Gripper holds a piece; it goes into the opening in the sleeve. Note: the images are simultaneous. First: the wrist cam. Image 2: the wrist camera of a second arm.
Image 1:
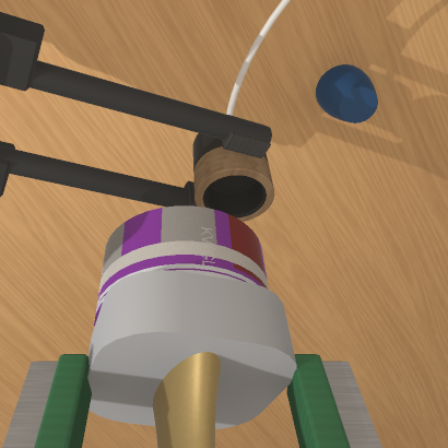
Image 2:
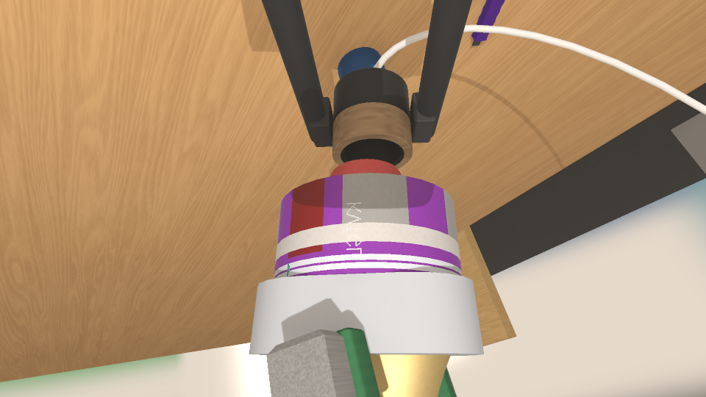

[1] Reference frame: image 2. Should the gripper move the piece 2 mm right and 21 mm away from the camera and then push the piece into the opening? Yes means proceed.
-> Yes. It's already straight, so go ahead.
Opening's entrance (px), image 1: (234, 197)
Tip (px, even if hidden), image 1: (183, 227)
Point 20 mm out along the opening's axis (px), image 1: (239, 240)
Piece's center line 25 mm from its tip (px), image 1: (183, 293)
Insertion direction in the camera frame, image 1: [0.00, -0.62, 0.78]
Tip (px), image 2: (365, 176)
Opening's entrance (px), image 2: (372, 156)
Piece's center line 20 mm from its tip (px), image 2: (366, 236)
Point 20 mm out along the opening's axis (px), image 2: (373, 203)
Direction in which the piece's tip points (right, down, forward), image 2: [0.00, -0.92, 0.40]
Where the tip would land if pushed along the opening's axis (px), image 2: (364, 124)
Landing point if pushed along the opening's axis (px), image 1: (182, 187)
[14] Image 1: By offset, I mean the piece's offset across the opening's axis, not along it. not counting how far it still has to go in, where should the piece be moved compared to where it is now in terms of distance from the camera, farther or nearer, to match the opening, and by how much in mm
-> farther, 8 mm
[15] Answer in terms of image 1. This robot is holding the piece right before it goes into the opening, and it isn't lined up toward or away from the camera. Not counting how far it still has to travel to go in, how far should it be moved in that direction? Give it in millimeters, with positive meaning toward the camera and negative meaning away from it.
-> -8 mm
